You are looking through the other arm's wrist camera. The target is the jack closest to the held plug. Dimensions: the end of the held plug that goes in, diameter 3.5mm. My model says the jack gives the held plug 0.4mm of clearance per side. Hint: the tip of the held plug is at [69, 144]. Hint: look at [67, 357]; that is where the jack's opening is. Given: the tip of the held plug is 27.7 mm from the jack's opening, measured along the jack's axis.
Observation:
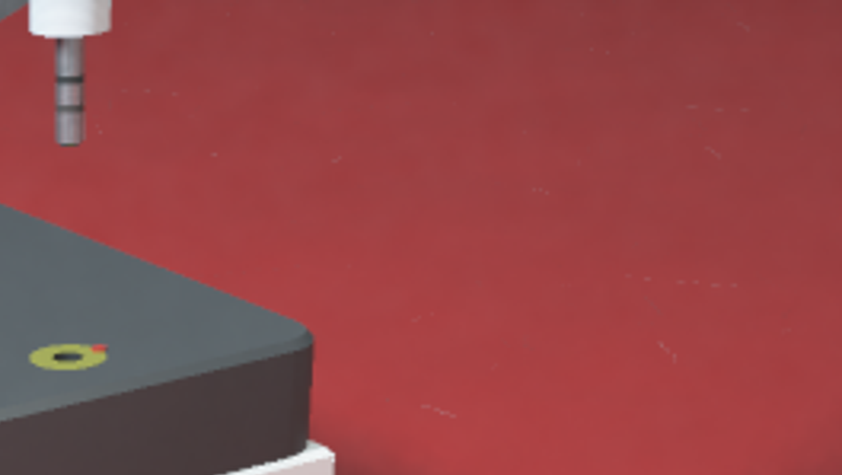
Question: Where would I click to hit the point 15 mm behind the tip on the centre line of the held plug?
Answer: [70, 20]
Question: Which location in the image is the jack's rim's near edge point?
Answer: [67, 362]
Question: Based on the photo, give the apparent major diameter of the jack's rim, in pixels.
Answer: 32 px
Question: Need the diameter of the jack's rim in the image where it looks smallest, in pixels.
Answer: 10 px
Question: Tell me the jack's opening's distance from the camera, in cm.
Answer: 30.8 cm
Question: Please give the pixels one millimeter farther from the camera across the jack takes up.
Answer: 2.4
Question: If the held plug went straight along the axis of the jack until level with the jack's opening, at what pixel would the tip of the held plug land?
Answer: [69, 357]
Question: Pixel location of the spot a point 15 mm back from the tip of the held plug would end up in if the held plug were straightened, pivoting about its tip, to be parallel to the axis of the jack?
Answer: [70, 20]
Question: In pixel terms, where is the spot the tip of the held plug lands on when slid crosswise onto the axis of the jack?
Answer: [68, 144]
